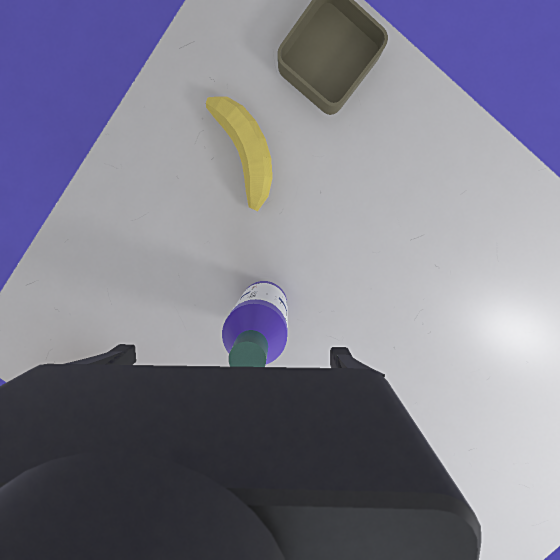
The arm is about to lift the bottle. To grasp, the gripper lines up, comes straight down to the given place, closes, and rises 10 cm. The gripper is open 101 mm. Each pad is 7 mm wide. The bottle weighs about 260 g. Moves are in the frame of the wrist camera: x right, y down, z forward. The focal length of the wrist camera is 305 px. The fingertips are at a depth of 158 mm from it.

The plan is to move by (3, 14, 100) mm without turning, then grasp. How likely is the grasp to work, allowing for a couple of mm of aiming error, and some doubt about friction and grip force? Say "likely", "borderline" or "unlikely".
likely

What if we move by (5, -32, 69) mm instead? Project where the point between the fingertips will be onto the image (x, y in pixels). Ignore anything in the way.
(253, 289)

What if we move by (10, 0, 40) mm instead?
(257, 339)

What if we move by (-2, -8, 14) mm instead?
(233, 335)

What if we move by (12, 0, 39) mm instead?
(260, 340)
